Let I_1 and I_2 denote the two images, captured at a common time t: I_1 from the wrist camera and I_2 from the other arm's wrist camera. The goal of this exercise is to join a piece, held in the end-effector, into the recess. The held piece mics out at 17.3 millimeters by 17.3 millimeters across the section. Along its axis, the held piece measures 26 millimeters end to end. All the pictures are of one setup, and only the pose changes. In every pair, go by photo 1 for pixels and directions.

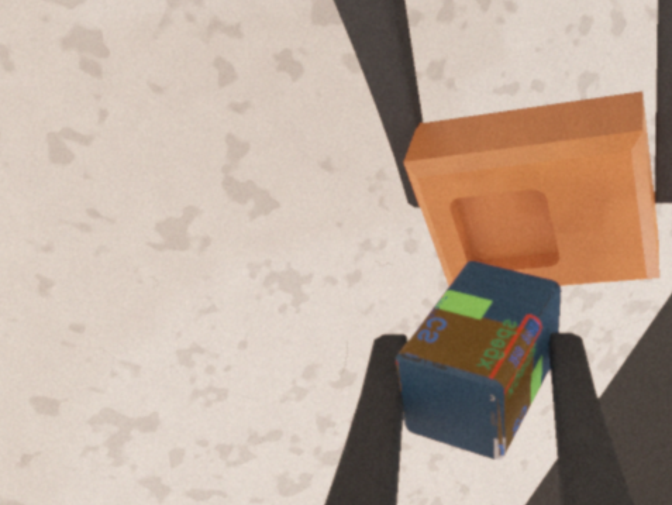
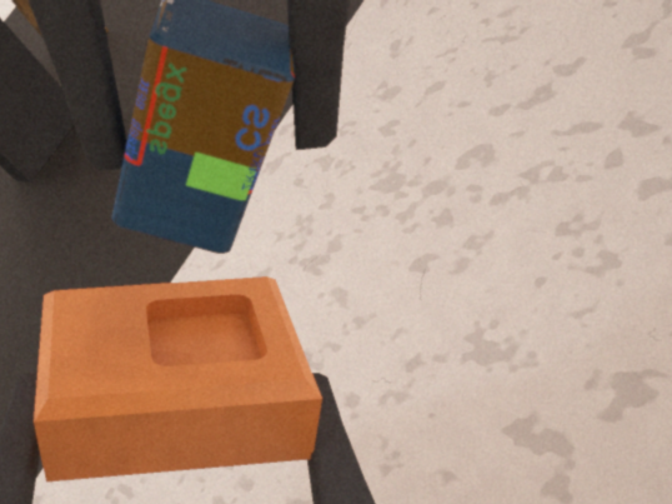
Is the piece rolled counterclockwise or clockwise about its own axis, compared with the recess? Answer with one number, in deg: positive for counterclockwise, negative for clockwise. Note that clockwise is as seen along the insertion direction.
-11.3
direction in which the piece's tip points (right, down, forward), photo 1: [0.39, -0.60, 0.69]

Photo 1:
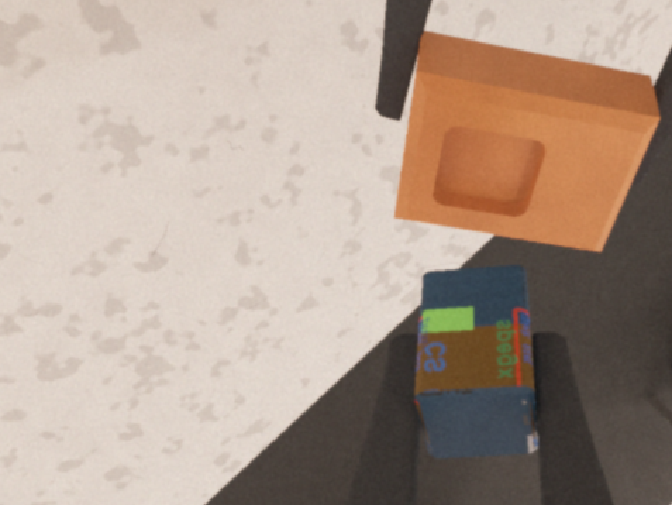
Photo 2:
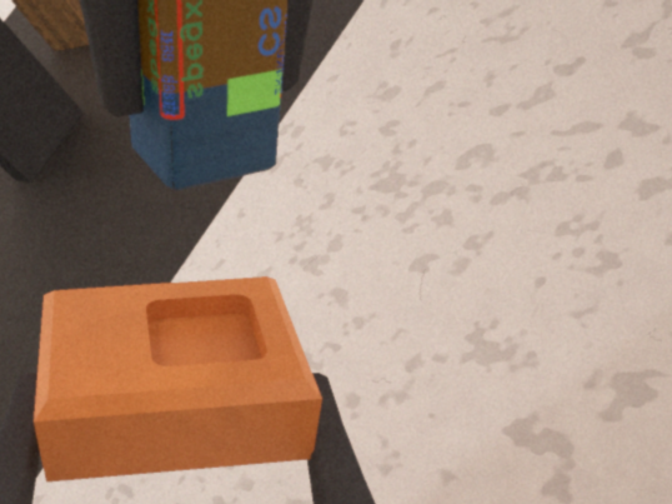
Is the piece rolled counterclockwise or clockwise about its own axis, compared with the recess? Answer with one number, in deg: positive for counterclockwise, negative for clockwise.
16.5
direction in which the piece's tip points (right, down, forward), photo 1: [-0.01, -0.74, 0.67]
